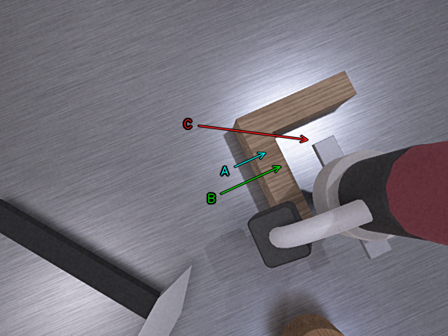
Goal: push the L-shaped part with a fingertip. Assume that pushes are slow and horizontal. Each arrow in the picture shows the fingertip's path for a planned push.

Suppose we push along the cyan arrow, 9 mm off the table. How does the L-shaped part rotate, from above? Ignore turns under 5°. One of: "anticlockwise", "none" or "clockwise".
none
